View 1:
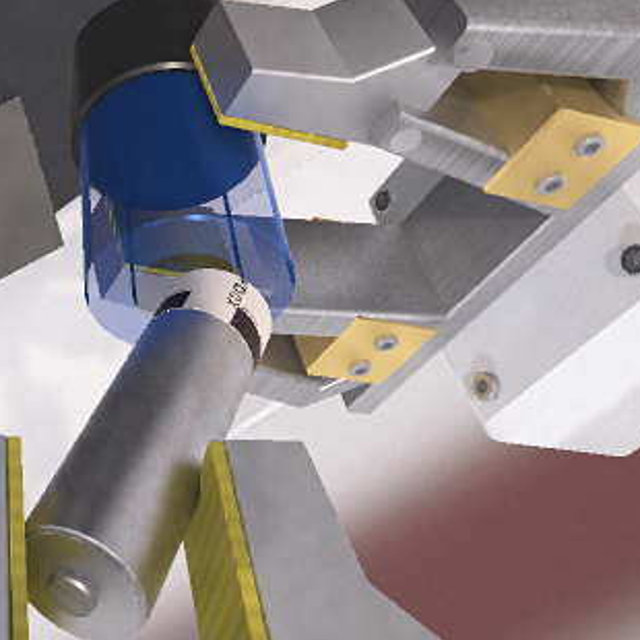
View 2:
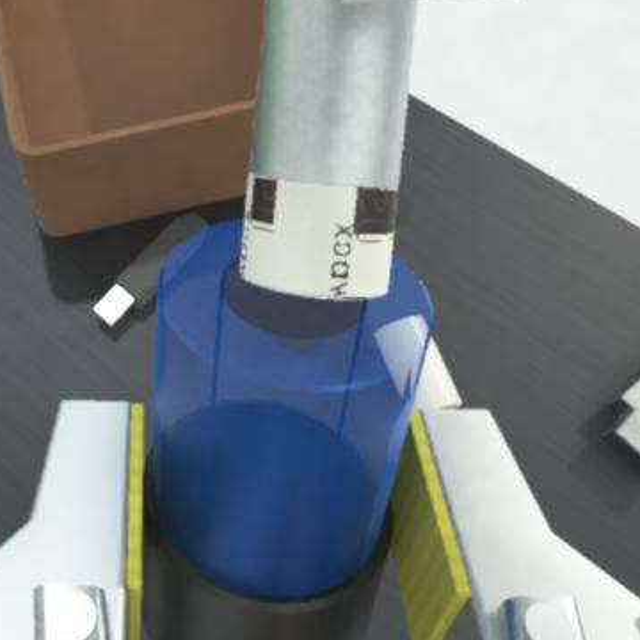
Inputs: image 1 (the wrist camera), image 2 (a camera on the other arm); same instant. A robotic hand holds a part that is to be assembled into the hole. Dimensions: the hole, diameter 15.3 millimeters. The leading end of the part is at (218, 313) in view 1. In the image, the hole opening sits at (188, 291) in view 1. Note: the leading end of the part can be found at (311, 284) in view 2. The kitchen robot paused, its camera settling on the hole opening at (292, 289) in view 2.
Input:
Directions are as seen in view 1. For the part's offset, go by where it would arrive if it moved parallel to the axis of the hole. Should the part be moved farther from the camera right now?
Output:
No
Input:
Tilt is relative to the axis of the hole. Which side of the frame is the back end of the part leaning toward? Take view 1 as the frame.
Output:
Left
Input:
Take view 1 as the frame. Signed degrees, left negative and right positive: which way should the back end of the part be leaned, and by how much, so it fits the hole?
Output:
+20°
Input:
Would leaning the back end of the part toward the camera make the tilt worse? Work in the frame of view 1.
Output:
Yes
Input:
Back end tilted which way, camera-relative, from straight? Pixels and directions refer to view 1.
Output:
Toward the camera.
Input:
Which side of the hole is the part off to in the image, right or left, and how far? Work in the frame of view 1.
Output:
Right, 3.5 mm
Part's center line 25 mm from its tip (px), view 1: (159, 426)
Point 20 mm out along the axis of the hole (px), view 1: (205, 414)
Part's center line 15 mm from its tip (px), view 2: (326, 133)
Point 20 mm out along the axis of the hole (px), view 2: (316, 119)
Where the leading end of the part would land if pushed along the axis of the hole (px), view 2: (307, 311)
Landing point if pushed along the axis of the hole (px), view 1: (215, 293)
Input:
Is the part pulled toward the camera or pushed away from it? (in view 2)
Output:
pulled
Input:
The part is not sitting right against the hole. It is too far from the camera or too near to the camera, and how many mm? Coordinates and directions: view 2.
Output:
Too near to the camera, by 3.2 mm.
